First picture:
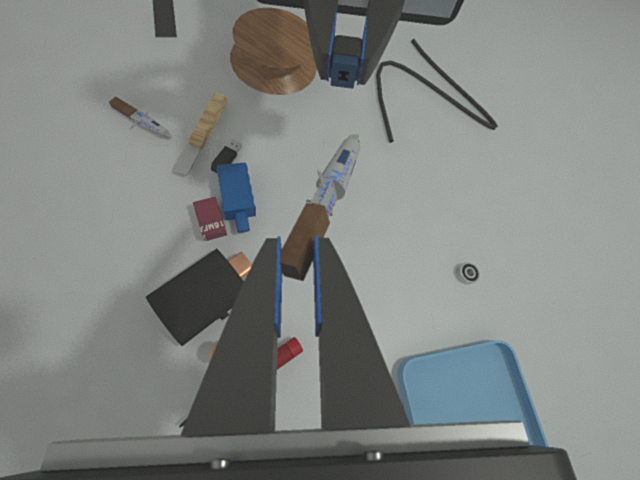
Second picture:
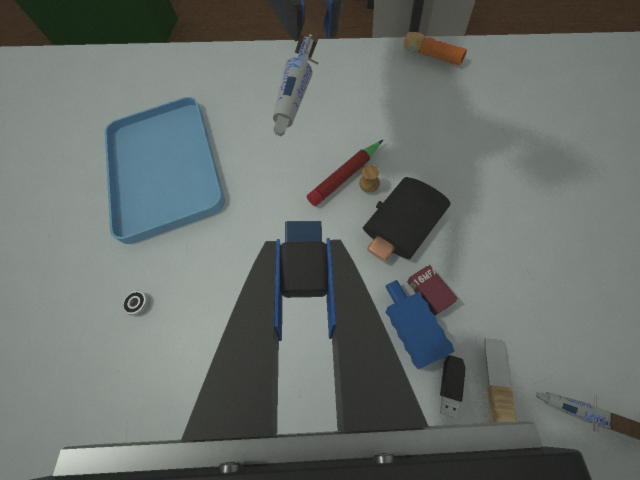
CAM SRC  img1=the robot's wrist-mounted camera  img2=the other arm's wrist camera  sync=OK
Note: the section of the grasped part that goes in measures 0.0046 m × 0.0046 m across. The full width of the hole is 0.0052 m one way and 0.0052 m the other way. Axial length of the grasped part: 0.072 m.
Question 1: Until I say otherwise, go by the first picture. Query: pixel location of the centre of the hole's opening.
(343, 76)
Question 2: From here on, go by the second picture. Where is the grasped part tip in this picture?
(278, 133)
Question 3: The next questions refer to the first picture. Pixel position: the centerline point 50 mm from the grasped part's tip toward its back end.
(314, 221)
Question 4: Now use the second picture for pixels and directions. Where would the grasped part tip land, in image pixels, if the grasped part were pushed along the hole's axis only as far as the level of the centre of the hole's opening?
(277, 229)
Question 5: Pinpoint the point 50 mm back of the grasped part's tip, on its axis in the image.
(307, 40)
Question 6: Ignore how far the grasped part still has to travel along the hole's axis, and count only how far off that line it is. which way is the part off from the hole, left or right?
left
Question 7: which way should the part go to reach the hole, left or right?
right
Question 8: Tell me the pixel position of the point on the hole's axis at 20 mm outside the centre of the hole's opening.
(302, 176)
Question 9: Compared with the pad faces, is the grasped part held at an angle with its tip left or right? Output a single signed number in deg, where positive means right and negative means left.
-24
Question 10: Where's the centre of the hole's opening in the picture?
(303, 227)
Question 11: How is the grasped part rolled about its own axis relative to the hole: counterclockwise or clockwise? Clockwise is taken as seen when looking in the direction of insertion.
counterclockwise
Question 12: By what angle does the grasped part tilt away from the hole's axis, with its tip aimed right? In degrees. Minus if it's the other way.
-15
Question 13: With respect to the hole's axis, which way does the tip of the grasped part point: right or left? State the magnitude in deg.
left, 15°
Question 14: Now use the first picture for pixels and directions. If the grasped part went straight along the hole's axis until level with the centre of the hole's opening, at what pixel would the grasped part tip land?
(360, 82)
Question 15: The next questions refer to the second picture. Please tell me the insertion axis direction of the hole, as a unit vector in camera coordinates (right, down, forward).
[0.03, 0.96, -0.29]
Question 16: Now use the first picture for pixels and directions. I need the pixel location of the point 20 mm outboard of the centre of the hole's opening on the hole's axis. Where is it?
(339, 100)
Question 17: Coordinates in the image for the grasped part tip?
(356, 136)
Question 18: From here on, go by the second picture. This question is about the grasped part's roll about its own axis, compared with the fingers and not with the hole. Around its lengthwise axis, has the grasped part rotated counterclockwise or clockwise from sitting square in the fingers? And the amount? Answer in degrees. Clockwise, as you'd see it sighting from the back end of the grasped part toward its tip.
counterclockwise, 17°
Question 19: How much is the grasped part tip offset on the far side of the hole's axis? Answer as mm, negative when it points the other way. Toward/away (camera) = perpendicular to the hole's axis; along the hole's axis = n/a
+2.8
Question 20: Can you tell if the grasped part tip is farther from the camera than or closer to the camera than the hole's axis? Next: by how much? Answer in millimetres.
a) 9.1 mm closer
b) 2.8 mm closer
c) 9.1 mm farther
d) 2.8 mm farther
d
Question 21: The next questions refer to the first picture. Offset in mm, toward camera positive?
-2.8 mm
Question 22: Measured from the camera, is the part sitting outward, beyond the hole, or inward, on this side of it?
Outward
